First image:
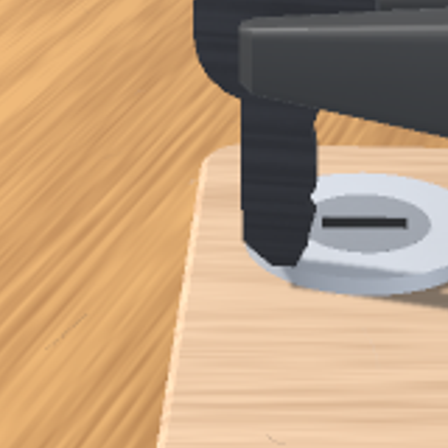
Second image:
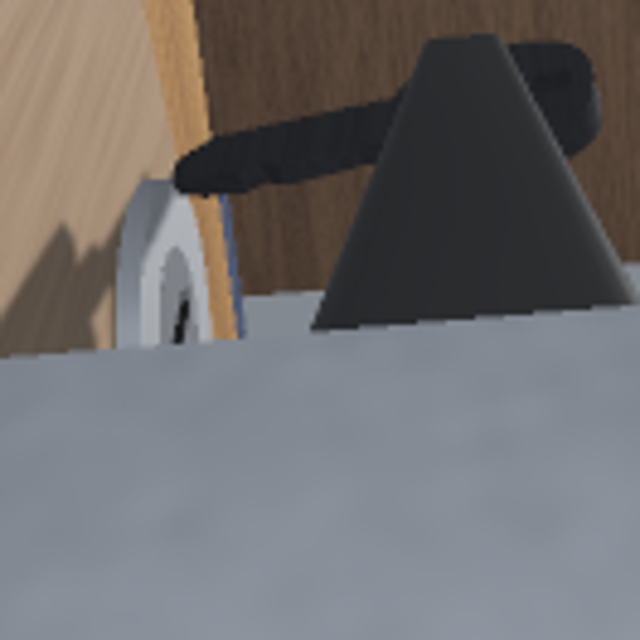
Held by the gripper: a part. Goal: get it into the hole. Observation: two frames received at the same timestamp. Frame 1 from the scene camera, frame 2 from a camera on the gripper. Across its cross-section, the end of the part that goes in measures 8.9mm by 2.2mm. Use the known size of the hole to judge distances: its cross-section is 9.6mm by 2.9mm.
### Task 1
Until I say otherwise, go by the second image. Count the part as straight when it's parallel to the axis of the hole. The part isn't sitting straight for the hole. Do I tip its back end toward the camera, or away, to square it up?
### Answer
Away
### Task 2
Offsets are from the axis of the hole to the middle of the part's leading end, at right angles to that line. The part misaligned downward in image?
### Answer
No
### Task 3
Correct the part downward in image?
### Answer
Yes
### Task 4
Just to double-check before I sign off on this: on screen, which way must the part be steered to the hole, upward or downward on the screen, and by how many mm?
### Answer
Downward, 13.4 mm
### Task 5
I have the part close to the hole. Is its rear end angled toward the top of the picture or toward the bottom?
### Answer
Top
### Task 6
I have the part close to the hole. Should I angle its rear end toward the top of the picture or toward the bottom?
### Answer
Bottom
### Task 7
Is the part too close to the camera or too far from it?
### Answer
Too far
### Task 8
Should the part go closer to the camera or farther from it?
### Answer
Closer
